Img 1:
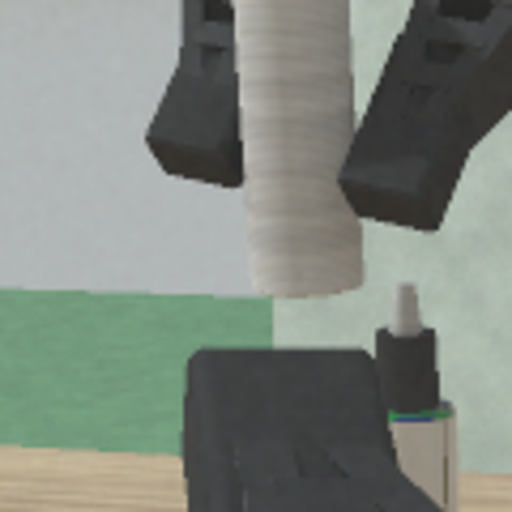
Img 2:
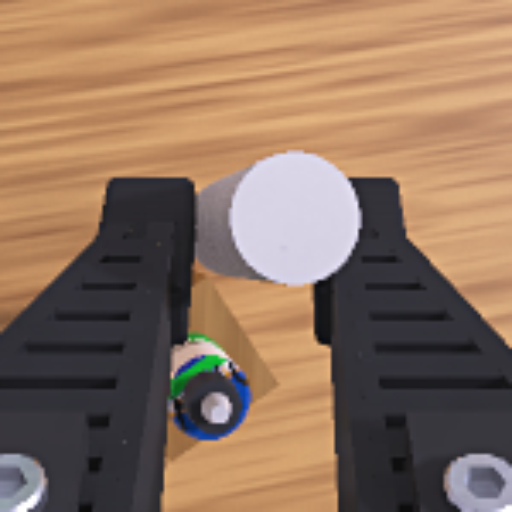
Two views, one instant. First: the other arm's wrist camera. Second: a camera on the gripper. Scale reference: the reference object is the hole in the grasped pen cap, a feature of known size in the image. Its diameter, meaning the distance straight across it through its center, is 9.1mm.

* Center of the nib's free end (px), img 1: [405, 282]
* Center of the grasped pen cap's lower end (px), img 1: [308, 286]
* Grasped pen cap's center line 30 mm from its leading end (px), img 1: [291, 6]
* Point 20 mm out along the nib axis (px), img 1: [402, 108]
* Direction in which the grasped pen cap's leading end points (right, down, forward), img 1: [0.08, 0.99, 0.14]
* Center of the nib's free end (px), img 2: [220, 414]
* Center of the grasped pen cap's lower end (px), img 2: [233, 227]
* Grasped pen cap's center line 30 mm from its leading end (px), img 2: [278, 220]
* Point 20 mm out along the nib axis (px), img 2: [240, 443]
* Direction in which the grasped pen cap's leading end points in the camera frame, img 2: [-0.17, 0.15, 0.97]
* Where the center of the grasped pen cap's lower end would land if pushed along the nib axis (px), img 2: [229, 227]
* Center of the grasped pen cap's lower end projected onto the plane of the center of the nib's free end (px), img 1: [308, 322]
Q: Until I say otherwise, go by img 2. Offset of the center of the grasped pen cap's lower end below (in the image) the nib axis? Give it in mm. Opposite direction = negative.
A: -22.9
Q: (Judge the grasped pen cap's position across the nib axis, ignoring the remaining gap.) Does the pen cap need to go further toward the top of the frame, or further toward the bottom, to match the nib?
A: Further toward the bottom
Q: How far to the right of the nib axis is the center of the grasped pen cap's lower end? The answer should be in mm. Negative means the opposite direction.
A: 1.1
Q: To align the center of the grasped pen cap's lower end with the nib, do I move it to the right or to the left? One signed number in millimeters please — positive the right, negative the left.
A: -1.1
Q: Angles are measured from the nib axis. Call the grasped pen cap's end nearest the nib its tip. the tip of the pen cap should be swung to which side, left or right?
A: right
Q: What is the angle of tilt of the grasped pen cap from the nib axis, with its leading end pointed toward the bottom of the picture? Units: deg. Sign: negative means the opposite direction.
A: 1
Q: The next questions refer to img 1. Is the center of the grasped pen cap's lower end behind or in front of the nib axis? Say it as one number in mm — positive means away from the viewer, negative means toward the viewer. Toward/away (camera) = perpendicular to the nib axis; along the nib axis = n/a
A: -20.4
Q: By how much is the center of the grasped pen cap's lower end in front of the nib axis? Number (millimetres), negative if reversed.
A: 20.4
